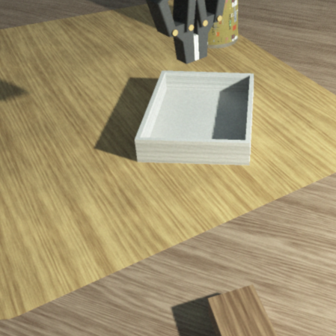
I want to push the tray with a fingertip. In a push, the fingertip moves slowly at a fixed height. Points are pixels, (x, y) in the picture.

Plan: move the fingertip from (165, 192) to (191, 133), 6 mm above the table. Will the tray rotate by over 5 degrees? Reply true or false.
false
